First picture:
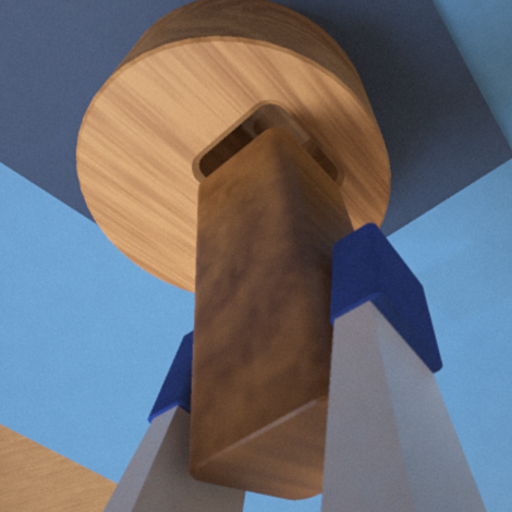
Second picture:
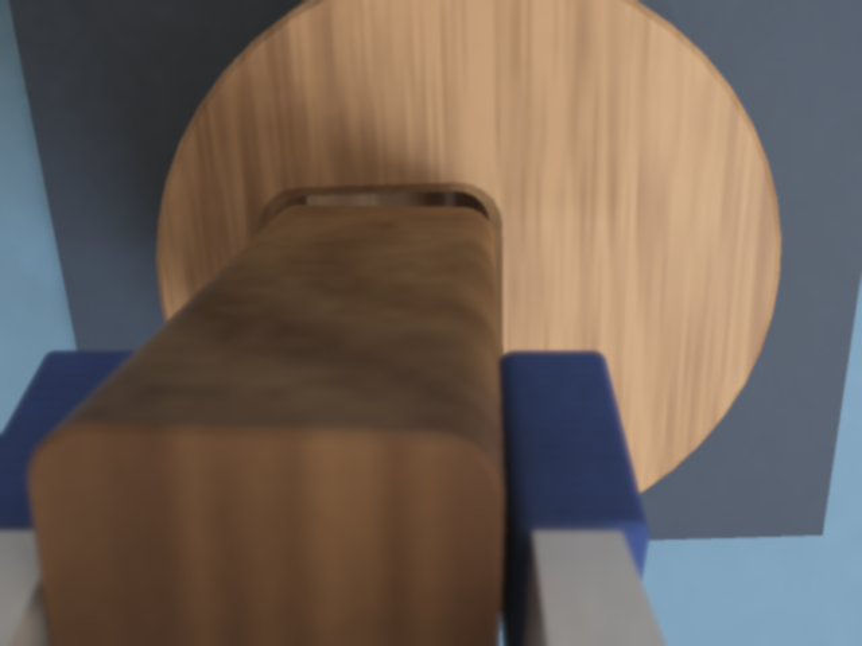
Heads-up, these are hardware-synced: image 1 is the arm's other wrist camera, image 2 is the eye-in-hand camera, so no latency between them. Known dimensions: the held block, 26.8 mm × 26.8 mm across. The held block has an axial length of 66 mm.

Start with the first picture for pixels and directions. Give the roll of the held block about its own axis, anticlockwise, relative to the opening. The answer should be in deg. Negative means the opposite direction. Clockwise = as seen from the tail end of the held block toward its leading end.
-2

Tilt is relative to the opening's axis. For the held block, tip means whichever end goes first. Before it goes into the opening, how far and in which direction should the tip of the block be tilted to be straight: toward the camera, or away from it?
2° away from the camera

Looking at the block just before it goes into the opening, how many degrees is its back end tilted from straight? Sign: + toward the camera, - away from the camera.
-2°

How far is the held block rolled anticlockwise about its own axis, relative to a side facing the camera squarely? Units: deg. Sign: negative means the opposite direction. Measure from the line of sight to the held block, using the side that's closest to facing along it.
+33

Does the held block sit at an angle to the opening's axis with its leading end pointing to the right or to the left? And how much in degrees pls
6° left

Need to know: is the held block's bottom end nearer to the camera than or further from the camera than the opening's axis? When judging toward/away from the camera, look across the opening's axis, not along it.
Further

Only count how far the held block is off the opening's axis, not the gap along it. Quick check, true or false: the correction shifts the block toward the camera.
True
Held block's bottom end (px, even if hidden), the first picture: [271, 191]
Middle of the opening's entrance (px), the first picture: [270, 174]
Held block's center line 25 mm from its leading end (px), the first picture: [283, 261]
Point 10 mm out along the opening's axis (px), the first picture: [269, 195]
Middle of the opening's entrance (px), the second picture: [384, 300]
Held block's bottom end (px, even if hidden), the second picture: [383, 313]
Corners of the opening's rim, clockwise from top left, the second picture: [266, 200], [489, 193], [492, 392], [287, 398]
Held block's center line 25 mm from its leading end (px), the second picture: [357, 387]
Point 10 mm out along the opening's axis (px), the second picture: [380, 331]
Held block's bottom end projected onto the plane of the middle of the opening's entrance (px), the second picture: [385, 293]
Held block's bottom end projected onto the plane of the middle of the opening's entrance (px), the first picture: [272, 177]

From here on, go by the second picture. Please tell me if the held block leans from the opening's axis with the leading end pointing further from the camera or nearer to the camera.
Further
